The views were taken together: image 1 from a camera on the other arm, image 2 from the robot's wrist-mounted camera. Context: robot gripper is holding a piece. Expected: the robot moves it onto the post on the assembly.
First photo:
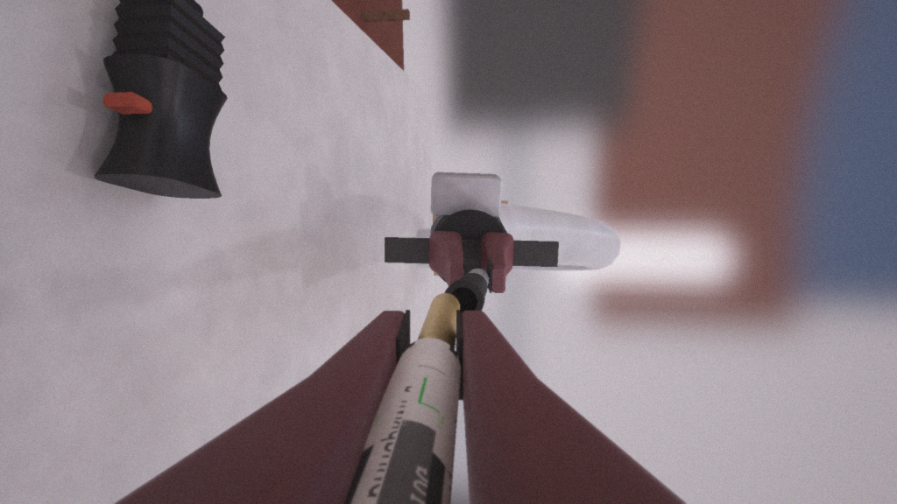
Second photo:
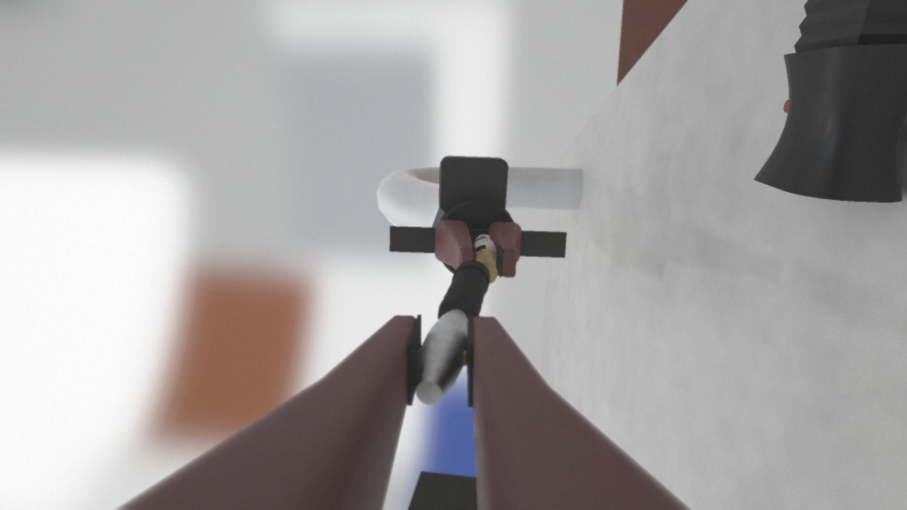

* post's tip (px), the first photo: (445, 307)
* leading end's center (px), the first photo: (462, 301)
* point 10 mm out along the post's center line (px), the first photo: (447, 299)
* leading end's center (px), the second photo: (472, 277)
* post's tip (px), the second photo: (485, 273)
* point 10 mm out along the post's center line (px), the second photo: (486, 277)
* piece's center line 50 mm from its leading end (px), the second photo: (455, 321)
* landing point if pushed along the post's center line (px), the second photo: (472, 273)
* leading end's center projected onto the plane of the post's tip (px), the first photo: (462, 308)

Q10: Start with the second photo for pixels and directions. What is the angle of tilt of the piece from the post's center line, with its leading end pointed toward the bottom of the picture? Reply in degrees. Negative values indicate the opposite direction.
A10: -5

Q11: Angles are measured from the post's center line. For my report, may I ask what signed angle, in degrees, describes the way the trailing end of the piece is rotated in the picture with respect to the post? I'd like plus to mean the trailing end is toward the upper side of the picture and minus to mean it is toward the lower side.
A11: -5°

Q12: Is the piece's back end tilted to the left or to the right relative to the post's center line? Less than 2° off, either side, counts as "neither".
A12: left

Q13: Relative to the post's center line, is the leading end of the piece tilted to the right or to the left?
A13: right

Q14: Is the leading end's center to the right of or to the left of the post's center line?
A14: left

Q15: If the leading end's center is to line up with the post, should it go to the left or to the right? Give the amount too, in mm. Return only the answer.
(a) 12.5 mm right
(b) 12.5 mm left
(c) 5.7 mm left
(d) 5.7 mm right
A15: d
